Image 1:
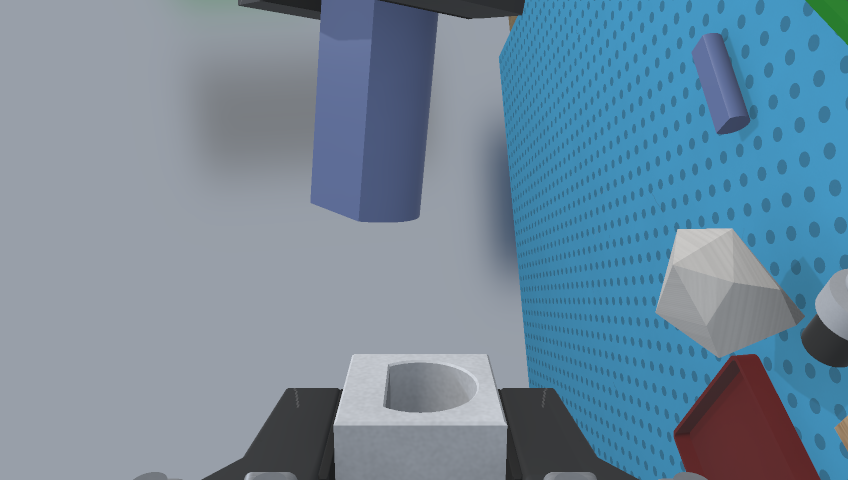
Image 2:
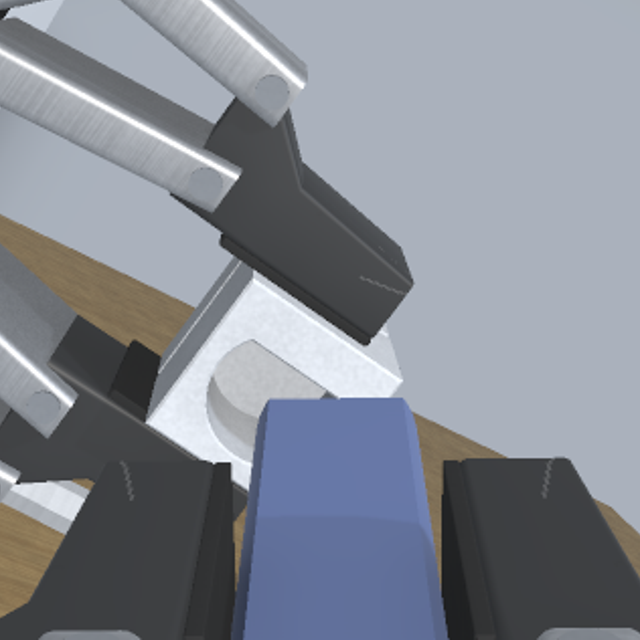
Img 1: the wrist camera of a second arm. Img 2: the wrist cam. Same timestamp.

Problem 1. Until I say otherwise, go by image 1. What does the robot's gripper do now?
Swing the gripped peg's back end 5° to the left, pivoting on its tip. Twist it 37° clockwise, as seen from its back end. Shift the gripped peg 9 mm to the right and 2 mm nearer to the camera. Then slide it straight in.
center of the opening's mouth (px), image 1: (420, 383)
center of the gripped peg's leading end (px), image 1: (362, 210)
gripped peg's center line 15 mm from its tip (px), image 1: (369, 113)
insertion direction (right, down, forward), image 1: [0.00, 0.98, 0.21]
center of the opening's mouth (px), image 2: (274, 403)
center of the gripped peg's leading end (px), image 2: (336, 440)
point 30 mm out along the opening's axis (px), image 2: (275, 501)
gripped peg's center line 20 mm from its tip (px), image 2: (337, 537)
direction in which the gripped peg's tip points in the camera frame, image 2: [0.01, -0.24, 0.97]
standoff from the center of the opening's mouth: 28 mm
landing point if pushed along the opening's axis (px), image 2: (324, 357)
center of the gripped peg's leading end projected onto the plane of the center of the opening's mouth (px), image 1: (365, 379)
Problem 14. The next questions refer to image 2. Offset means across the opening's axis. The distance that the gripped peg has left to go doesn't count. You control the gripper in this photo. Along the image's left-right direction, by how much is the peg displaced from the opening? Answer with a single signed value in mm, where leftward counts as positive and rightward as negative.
-7 mm
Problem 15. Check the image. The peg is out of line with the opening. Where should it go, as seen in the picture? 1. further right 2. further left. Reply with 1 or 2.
2
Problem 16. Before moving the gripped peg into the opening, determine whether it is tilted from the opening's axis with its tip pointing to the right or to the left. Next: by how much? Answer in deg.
3° right
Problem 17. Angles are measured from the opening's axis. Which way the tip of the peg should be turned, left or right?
It should be turned to the left.
